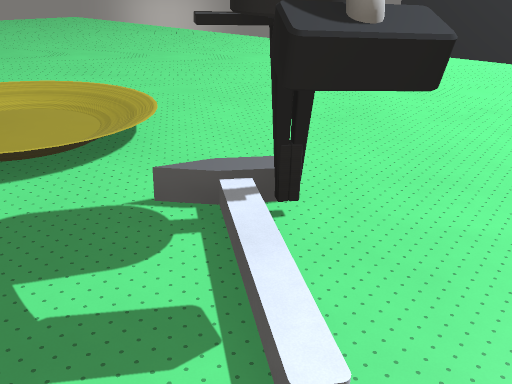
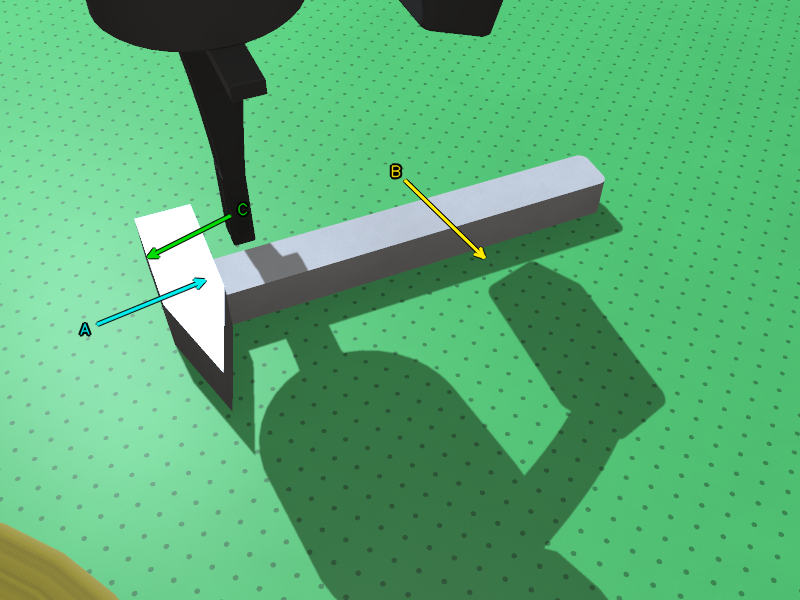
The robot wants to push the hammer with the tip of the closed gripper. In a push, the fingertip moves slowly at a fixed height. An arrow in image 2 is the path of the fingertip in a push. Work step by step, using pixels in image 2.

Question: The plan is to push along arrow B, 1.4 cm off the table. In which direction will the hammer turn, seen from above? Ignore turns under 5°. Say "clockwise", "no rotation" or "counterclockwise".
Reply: Center of mass: [217, 283]
Path: [405, 180] to [483, 257]
Looking along the push, its line passes 9.8 cm left of the center of mass.
Pushing on the left turns it clockwise.
Answer: clockwise
